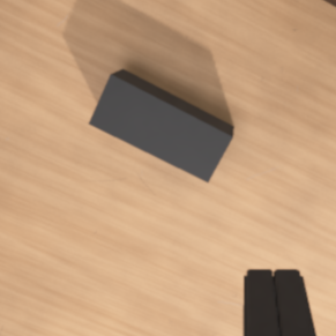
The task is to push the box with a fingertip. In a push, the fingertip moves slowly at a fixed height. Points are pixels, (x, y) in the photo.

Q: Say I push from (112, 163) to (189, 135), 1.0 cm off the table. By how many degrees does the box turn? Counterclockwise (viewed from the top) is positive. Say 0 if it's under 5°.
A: 27
